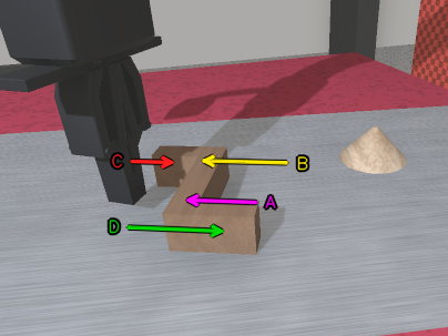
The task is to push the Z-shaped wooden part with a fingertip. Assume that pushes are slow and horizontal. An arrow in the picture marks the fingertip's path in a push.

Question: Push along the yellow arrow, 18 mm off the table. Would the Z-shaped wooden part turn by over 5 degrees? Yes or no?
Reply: Yes

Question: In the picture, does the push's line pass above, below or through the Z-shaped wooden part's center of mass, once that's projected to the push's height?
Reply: Above it

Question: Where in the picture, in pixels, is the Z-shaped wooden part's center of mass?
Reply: (201, 192)

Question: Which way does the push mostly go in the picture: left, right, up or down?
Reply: left

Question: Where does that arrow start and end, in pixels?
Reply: From (286, 162) to (204, 160)
